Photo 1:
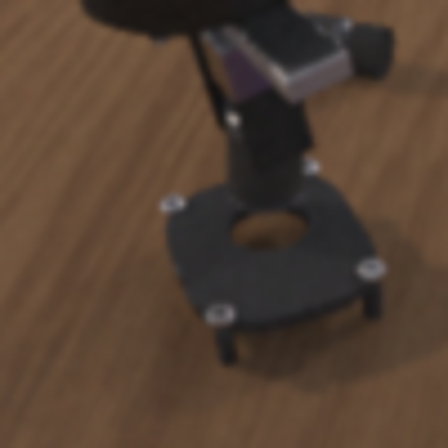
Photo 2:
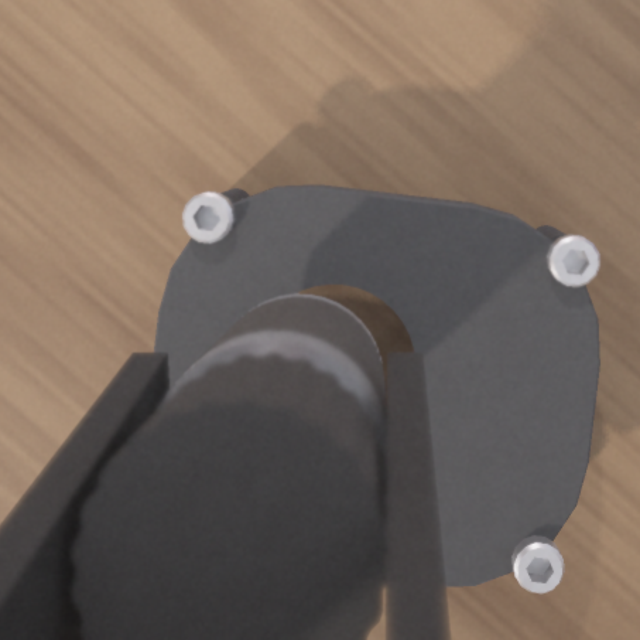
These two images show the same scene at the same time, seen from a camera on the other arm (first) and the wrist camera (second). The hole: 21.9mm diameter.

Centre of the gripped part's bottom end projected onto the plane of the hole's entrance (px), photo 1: (266,216)
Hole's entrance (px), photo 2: (333,367)
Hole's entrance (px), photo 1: (268,224)
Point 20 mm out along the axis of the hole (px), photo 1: (261,164)
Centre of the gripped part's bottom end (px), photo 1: (264,197)

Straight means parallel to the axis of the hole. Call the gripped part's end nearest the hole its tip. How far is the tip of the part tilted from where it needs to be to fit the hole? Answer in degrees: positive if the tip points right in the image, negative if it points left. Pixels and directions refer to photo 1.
-5°

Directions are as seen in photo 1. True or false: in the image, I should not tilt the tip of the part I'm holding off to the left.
True
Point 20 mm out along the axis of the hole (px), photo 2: (316,435)

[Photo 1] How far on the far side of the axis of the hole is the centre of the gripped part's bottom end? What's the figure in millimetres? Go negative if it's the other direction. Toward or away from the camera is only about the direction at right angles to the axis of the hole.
4

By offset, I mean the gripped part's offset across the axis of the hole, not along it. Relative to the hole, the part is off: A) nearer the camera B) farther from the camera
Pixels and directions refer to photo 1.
B
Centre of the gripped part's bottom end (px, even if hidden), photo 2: (300,375)
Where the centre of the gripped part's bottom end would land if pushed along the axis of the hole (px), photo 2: (307,358)

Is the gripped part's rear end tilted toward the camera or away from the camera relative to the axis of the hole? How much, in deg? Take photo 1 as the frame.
0°
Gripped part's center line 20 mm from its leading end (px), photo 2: (278,435)

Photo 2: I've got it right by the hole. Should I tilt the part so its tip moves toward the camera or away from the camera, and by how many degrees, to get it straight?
Tip toward the camera, 5°
